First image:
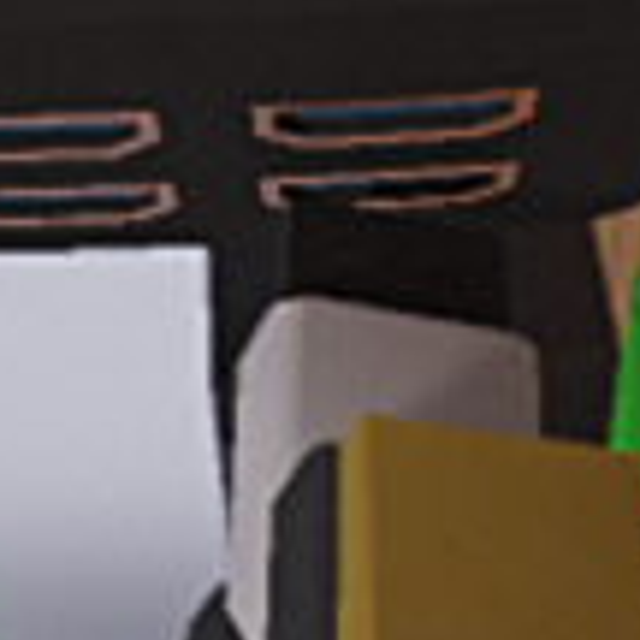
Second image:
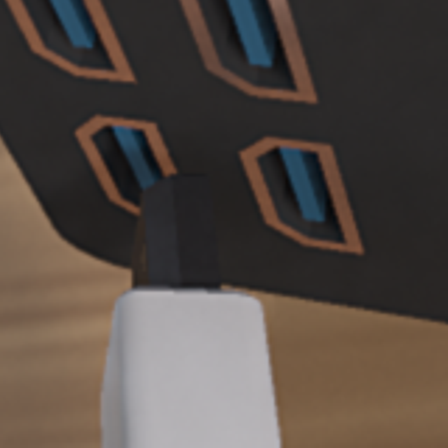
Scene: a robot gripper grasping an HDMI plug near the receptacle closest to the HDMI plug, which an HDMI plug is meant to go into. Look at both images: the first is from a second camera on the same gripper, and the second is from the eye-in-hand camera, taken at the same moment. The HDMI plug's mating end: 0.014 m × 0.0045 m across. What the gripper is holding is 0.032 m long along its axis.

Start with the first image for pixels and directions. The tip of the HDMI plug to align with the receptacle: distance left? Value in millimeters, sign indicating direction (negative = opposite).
-0.3
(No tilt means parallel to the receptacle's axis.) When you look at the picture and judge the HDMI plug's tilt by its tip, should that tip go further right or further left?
The tip should go further left.
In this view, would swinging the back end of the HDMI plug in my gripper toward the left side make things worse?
Yes
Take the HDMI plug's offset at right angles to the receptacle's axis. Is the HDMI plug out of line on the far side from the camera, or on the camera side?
On the camera side, 3.4 mm.
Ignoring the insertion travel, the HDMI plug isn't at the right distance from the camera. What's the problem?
It's too close to the camera.
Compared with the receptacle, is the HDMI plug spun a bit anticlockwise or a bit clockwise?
clockwise
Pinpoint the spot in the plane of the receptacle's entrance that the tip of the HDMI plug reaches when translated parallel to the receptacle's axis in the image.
x=383, y=172
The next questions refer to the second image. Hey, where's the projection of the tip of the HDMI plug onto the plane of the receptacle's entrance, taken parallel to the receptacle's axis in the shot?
x=177, y=175
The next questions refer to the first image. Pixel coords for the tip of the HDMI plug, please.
x=388, y=231
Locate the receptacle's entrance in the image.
x=388, y=189
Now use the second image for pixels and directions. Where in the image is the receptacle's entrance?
x=135, y=171
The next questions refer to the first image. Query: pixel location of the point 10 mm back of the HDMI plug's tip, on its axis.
x=387, y=367
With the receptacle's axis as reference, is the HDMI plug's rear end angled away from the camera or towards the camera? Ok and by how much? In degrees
Towards, 17.5°
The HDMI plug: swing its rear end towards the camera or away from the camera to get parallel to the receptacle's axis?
Away
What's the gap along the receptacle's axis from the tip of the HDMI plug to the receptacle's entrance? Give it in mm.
4.0 mm
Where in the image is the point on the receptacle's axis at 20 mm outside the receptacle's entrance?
x=414, y=489
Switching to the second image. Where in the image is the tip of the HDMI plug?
x=166, y=226
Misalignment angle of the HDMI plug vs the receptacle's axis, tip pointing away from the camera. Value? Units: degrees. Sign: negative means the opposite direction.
+10.3
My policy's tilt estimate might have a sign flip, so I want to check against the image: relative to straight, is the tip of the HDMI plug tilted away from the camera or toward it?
The tip is tilted away from the camera.
